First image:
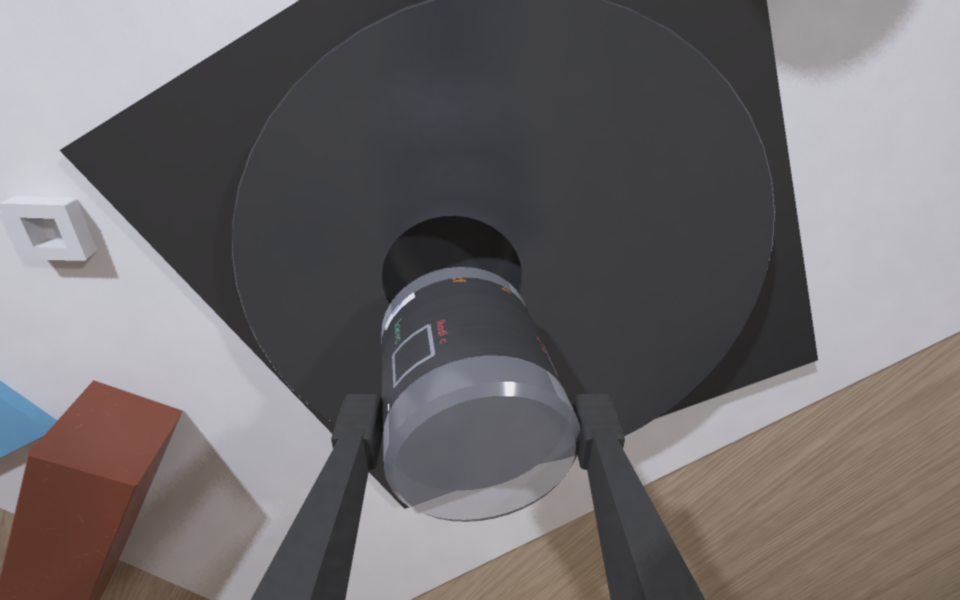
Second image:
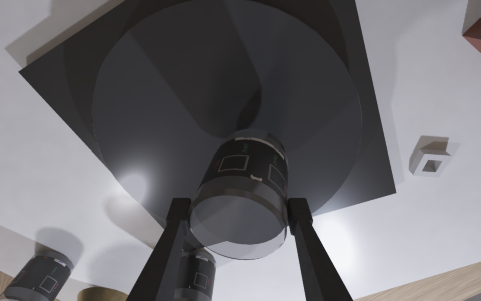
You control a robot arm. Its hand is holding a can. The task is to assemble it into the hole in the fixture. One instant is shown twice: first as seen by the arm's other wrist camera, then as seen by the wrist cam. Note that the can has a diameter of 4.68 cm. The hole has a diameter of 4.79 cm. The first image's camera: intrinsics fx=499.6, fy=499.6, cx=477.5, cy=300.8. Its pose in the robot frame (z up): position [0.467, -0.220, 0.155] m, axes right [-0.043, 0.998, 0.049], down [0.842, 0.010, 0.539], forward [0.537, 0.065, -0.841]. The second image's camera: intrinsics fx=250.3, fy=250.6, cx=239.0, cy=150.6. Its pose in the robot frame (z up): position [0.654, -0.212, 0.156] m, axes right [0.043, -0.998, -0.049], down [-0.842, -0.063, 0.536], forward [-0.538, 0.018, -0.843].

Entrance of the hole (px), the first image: (452, 281)
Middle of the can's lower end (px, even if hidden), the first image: (455, 328)
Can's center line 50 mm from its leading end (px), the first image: (483, 449)
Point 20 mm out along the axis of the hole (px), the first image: (453, 313)
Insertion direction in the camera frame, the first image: [-0.05, -0.54, 0.84]
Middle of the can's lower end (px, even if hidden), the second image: (250, 163)
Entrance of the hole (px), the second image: (251, 158)
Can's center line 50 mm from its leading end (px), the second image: (236, 223)
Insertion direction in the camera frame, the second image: [0.05, -0.54, 0.84]
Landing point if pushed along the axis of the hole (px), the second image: (251, 149)
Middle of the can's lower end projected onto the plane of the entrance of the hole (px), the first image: (454, 300)
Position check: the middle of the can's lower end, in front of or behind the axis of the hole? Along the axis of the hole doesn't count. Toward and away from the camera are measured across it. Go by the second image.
In front
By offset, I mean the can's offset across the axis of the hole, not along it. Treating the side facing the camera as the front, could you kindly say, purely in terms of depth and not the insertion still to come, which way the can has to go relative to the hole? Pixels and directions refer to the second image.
Toward the back
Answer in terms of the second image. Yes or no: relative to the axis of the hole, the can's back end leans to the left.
Yes
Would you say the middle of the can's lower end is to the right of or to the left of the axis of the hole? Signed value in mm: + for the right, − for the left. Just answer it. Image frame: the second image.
-0.5
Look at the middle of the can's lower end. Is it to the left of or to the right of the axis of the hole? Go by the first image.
Right
